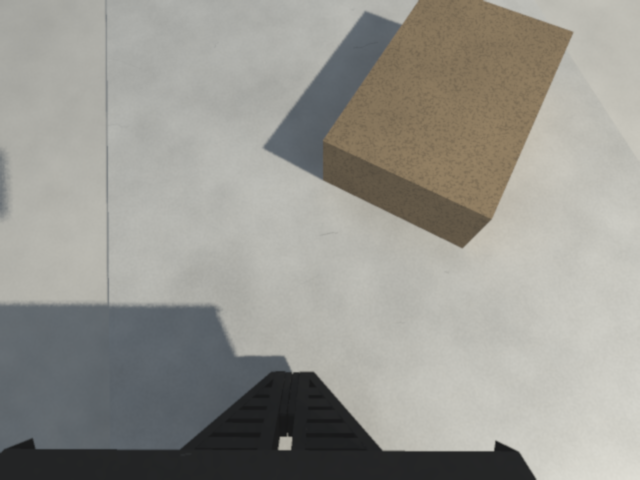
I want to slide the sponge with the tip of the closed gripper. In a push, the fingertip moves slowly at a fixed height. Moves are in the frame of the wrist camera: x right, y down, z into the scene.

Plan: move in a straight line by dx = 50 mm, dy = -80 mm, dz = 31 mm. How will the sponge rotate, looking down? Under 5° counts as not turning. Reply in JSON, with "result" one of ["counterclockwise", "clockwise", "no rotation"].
{"result": "no rotation"}

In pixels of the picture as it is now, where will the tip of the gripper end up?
(419, 158)
